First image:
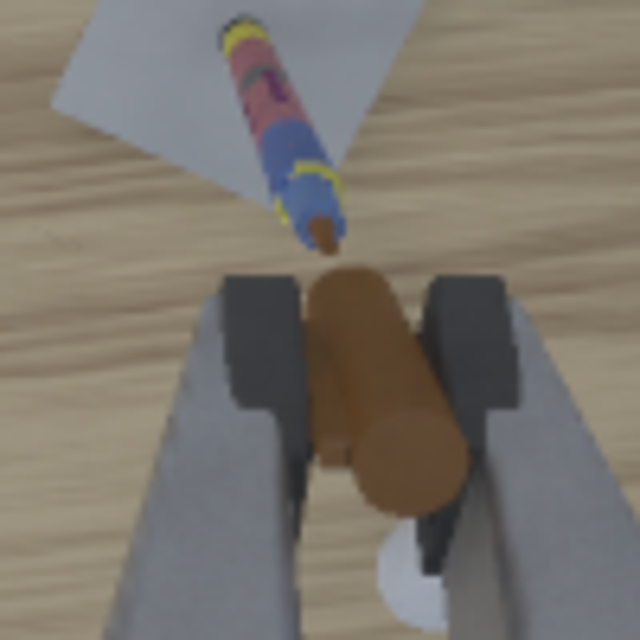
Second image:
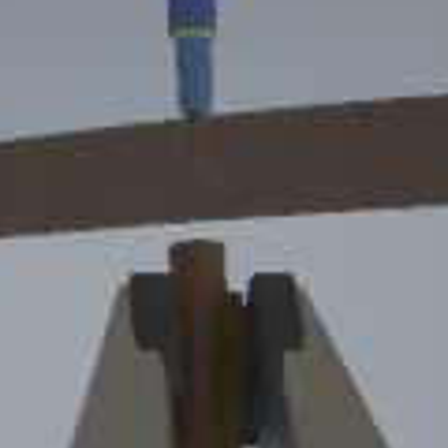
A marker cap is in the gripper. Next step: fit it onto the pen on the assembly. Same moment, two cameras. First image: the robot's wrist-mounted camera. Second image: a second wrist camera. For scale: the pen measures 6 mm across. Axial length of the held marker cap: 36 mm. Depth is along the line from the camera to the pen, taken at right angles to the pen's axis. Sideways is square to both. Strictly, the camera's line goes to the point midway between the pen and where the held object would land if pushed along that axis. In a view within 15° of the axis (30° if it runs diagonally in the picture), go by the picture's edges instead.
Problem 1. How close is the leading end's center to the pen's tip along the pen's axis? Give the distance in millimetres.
14 mm

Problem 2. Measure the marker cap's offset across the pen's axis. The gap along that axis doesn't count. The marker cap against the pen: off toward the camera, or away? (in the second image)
toward the camera

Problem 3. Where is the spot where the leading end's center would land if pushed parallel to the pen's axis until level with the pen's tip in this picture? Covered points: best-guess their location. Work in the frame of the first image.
(333, 264)

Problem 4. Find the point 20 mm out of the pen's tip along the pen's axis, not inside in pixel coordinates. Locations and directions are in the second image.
(199, 286)

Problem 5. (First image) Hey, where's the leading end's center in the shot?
(350, 307)

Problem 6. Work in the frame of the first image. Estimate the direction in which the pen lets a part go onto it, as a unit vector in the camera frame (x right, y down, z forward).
[0.00, -0.36, 0.93]

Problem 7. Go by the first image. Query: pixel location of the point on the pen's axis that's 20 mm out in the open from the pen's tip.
(354, 311)

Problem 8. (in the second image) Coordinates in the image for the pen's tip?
(196, 160)

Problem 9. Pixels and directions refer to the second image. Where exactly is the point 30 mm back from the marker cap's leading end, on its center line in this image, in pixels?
(199, 442)

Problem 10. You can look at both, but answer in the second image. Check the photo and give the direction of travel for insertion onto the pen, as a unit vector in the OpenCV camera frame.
[0.00, -1.00, 0.09]

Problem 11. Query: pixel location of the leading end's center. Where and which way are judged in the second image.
(197, 244)

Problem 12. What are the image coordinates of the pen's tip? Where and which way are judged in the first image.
(329, 248)

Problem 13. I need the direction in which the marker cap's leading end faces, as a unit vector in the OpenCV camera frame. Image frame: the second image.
[0.00, -1.00, 0.09]

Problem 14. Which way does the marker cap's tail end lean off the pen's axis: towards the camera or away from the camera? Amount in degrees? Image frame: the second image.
0°

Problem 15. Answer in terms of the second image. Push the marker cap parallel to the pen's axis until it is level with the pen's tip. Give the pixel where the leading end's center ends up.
(195, 157)
